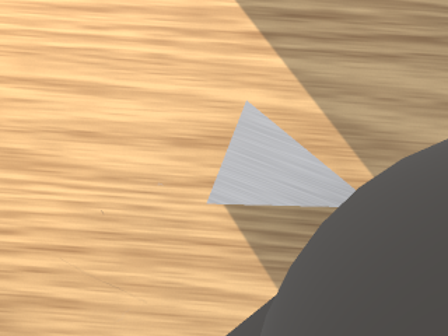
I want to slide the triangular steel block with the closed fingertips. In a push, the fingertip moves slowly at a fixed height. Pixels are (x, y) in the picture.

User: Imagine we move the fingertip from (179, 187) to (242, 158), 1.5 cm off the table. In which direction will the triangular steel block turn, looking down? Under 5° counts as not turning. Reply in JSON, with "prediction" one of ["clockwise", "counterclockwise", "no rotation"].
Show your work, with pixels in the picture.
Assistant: In the picture, it goes mostly right.
The center of mass is at (278, 171).
The push's line passes above the center of mass.
Pushing right, above the center of mass, turns it clockwise.
Answer: {"prediction": "clockwise"}
